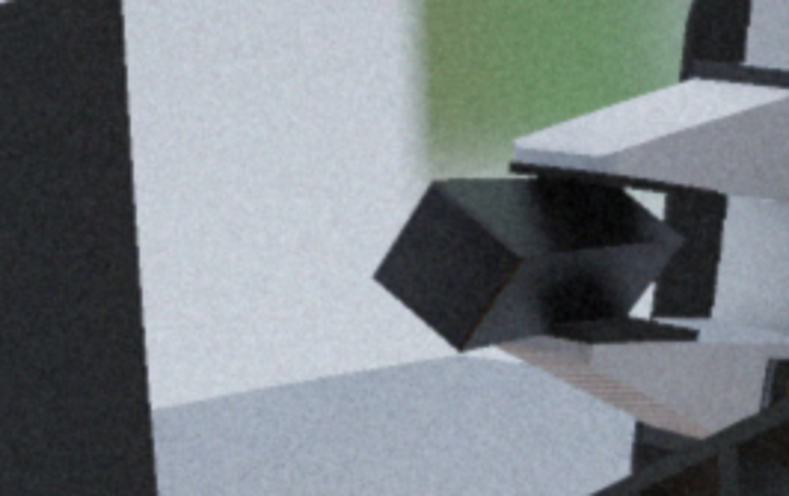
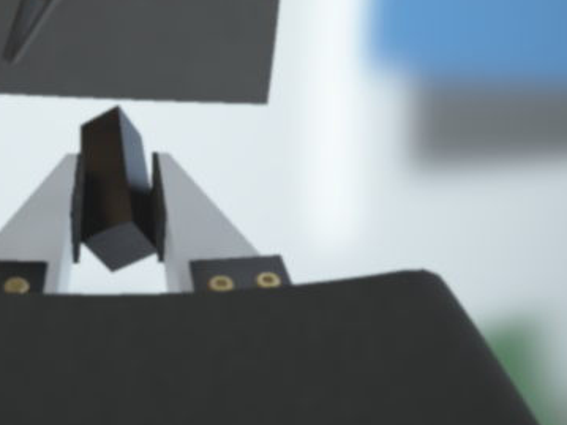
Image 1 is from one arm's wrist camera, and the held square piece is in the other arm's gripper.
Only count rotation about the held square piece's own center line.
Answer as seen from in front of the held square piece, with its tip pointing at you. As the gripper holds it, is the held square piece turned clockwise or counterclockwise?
clockwise
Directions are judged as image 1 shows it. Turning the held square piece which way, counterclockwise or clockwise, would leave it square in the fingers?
counterclockwise
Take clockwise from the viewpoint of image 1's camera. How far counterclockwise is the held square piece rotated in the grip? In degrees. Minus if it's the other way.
-31
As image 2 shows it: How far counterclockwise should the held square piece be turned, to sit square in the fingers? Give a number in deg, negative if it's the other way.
-31
